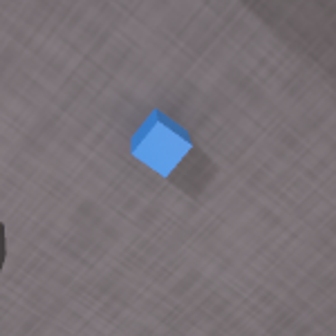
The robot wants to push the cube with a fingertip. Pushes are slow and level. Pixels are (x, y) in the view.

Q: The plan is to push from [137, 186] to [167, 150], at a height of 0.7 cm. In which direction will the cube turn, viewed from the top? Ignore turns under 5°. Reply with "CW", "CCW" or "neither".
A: CCW
